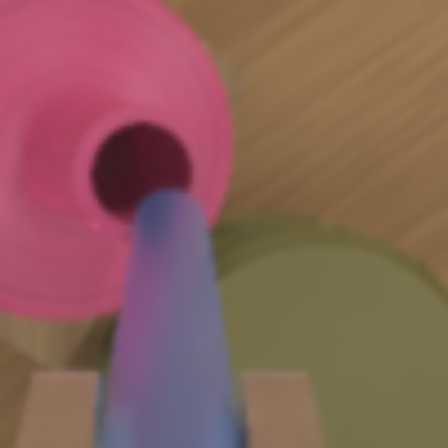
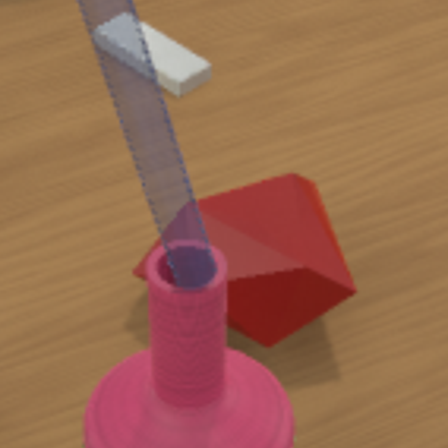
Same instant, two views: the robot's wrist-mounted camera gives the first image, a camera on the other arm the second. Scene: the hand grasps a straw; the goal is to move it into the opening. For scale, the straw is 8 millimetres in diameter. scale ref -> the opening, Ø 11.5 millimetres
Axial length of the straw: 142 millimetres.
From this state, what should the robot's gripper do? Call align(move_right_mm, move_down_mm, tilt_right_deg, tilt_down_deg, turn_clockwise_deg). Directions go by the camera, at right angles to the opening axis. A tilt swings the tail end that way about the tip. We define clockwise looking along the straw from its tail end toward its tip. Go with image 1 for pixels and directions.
align(-2.4, -5.5, 14, 0, 0)
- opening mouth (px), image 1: [141, 174]
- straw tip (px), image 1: [170, 226]
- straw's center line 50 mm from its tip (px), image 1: [170, 292]
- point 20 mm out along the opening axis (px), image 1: [188, 190]
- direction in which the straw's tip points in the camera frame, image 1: [0.00, -0.18, 0.98]
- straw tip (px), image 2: [196, 274]
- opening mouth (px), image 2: [186, 266]
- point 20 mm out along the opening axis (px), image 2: [185, 178]
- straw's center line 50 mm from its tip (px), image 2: [113, 26]
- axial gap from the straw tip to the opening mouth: 3 mm
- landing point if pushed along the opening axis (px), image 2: [196, 287]
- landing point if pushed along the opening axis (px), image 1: [163, 223]

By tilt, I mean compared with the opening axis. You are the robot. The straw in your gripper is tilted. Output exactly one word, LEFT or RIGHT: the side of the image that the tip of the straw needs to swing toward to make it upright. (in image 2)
LEFT

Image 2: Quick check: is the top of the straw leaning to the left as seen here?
Yes.

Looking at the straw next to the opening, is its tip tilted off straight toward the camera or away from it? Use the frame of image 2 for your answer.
Its tip is tilted off toward the camera.

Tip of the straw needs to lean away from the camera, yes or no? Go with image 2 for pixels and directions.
Yes
